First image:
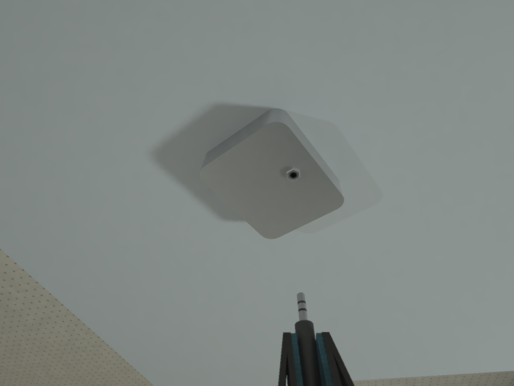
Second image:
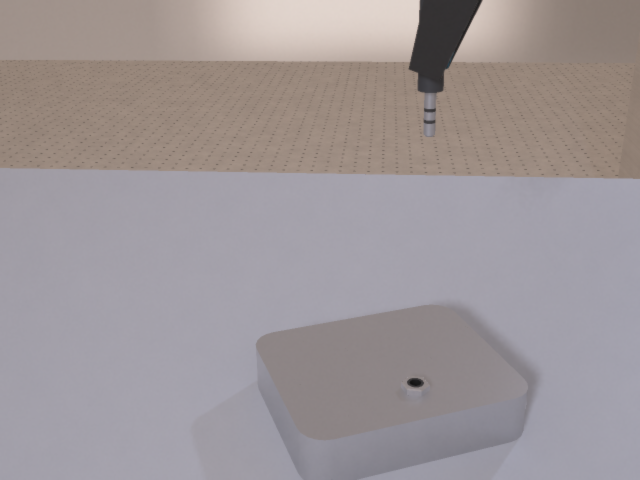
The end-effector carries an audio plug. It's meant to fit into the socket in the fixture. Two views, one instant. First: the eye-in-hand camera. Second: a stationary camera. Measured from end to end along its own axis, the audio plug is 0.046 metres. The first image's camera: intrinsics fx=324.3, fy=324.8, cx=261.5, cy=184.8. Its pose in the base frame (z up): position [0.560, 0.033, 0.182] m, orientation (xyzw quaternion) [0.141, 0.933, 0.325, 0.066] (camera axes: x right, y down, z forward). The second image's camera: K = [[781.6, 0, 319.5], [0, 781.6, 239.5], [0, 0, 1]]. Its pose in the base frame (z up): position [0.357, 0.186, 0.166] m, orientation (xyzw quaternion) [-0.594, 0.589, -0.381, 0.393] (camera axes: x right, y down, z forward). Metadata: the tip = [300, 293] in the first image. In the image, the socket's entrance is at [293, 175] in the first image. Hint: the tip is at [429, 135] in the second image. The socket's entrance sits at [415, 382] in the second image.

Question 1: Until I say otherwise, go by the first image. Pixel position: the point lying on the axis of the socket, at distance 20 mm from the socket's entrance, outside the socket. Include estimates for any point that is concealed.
[294, 195]
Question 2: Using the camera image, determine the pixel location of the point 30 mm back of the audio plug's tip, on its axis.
[308, 366]
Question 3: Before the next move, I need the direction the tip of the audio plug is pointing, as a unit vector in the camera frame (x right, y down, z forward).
[-0.01, -0.63, 0.77]
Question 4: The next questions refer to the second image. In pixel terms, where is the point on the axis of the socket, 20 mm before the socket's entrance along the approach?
[417, 332]
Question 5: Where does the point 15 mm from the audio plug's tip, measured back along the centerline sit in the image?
[430, 86]
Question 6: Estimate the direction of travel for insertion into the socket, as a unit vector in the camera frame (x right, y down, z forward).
[0.01, 0.92, 0.40]
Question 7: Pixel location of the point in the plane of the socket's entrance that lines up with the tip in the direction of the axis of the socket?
[417, 381]
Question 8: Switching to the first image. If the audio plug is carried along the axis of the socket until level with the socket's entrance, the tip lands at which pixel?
[292, 174]
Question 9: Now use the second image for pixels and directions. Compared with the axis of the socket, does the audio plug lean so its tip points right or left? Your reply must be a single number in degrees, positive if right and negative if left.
+1
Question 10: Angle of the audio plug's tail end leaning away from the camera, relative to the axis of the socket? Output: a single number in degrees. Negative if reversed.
-2
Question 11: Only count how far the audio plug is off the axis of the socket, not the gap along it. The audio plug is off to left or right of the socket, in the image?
Right
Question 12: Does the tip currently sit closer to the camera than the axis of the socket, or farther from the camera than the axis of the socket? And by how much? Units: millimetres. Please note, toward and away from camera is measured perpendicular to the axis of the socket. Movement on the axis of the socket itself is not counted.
Farther, 0.6 mm
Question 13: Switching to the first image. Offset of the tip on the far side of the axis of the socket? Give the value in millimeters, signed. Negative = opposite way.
-0.7
